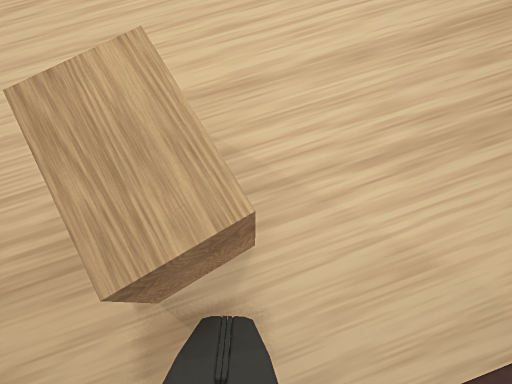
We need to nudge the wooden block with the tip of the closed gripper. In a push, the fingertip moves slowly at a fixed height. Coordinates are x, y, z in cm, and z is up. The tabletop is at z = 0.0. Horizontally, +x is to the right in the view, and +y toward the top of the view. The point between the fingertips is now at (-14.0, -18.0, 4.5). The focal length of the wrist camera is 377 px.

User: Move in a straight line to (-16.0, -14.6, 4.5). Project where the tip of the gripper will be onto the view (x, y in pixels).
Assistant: (177, 232)

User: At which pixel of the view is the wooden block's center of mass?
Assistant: (150, 181)

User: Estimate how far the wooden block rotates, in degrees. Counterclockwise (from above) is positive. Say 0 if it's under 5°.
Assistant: 0

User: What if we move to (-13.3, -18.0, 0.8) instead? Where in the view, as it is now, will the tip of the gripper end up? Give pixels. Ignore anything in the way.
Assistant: (247, 317)

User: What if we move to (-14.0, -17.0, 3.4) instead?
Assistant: (229, 293)

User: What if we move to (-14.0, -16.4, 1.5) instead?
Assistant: (232, 280)

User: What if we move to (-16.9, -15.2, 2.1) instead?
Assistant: (168, 254)
